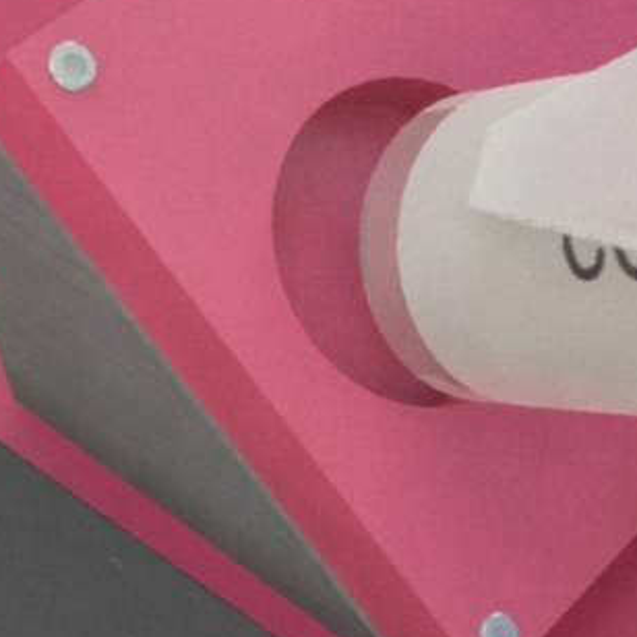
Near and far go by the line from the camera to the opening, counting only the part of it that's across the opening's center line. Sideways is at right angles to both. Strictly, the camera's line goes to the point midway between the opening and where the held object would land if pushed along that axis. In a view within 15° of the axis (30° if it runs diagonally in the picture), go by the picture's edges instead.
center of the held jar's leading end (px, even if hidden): [481, 248]
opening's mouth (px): [422, 241]
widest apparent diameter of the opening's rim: 336 px
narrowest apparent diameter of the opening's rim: 279 px
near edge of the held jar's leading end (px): [370, 288]
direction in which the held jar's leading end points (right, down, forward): [-0.58, -0.09, 0.81]
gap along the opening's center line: 11.7 mm
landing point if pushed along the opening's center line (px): [435, 264]

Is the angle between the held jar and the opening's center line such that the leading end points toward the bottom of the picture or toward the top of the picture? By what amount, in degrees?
up, 10 degrees

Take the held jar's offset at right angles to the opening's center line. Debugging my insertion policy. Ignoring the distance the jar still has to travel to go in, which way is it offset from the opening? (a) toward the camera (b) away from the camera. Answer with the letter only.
b

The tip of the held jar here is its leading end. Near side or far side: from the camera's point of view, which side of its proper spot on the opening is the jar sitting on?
Far side

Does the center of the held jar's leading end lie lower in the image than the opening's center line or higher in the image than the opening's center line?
lower
